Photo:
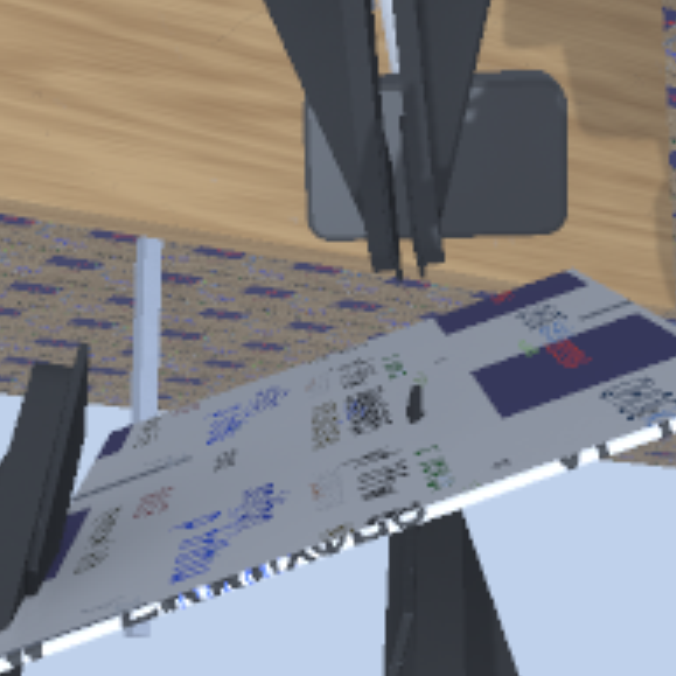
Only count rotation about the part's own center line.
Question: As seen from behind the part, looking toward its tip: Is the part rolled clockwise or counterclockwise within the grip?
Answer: Counterclockwise

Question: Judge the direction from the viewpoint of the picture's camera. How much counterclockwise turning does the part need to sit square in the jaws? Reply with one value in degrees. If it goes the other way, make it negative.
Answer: -27.3

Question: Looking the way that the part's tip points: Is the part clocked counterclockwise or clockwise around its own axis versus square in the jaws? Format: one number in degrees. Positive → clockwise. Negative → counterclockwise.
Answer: -27.3

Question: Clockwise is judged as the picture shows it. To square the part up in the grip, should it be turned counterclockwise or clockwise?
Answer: Clockwise
